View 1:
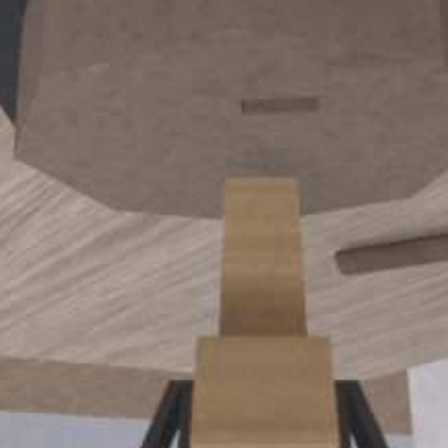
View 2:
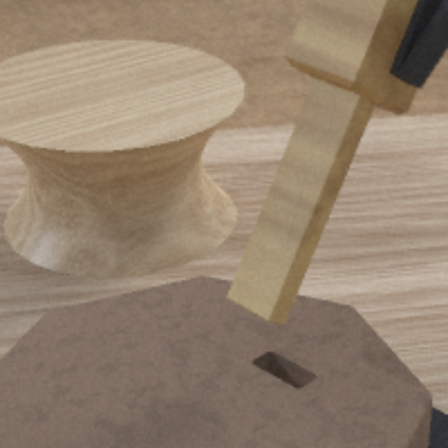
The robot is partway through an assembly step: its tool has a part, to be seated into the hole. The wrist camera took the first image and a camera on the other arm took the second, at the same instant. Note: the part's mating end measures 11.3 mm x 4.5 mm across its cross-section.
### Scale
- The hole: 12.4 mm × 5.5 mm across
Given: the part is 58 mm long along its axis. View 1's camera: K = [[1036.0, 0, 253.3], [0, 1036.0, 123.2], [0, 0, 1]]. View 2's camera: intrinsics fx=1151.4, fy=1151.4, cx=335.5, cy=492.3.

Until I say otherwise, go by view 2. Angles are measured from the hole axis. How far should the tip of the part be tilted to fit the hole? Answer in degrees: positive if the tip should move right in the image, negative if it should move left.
+24°

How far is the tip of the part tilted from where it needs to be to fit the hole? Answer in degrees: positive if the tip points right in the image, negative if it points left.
-24°

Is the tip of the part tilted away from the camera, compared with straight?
No

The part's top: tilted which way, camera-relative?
Away from the camera.

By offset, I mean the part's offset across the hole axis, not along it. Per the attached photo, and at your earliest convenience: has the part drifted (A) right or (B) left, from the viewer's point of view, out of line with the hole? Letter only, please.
B

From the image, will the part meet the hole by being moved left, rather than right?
No

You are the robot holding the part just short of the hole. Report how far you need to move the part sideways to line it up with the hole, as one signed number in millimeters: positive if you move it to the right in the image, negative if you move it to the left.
+5.0 mm
